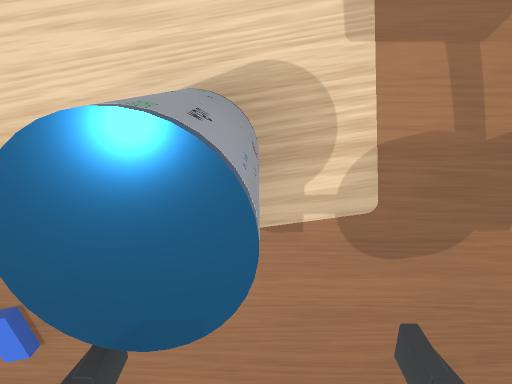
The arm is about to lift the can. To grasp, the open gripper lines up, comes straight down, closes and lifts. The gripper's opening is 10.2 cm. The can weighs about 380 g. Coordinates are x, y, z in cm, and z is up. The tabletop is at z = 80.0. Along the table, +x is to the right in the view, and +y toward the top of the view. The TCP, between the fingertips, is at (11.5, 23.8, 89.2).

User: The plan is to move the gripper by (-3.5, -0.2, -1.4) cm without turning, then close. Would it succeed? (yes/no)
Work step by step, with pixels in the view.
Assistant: Open fingertips: (57, 318) and (299, 317)
Their height above the table: 7.8 cm
Way in: clear.
Between the pads: nothing. They close 0.9 cm to the side of it.
Answer: no

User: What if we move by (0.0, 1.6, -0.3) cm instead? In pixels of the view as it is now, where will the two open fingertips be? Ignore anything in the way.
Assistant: (122, 300) and (399, 299)

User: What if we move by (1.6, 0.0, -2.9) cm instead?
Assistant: (184, 292) and (405, 291)
